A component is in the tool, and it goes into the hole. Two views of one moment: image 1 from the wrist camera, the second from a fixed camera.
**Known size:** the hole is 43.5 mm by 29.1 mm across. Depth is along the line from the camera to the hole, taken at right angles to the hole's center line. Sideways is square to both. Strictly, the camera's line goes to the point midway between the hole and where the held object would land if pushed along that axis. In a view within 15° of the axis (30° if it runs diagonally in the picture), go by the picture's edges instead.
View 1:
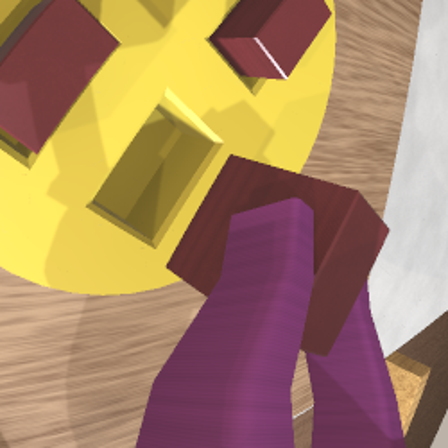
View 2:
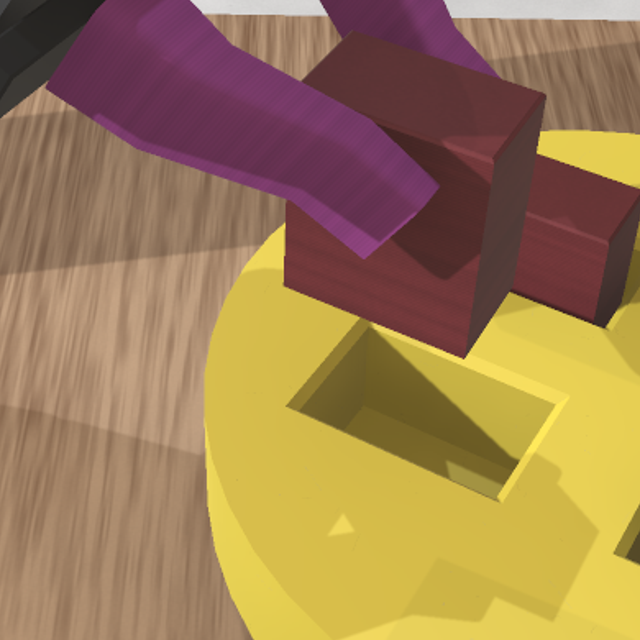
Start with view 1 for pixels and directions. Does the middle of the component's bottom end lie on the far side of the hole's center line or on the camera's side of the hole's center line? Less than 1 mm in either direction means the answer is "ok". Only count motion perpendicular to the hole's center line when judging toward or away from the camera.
far side

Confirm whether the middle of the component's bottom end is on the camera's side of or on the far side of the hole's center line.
far side

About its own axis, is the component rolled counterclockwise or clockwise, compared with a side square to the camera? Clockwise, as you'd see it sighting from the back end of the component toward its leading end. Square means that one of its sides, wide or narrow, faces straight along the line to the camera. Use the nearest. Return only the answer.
clockwise

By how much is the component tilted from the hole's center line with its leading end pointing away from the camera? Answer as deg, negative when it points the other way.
-0.8
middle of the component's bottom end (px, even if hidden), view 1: [220, 224]
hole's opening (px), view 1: [159, 171]
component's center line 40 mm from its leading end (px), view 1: [328, 275]
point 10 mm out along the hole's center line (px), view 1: [173, 178]
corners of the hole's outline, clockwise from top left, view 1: [167, 95], [218, 143], [154, 242], [93, 204]
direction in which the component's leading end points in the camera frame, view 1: [-0.75, -0.20, 0.63]
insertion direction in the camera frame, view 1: [-0.73, -0.22, 0.65]
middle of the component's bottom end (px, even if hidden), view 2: [398, 289]
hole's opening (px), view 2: [428, 400]
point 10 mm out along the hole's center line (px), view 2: [432, 365]
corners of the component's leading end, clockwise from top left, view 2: [340, 226], [507, 289], [461, 358], [288, 288]
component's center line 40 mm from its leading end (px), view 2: [416, 112]
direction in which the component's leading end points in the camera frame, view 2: [-0.04, 0.74, 0.67]
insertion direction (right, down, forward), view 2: [-0.02, 0.76, 0.65]
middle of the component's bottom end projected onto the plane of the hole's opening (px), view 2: [388, 413]
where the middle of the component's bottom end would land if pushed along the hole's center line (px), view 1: [165, 195]
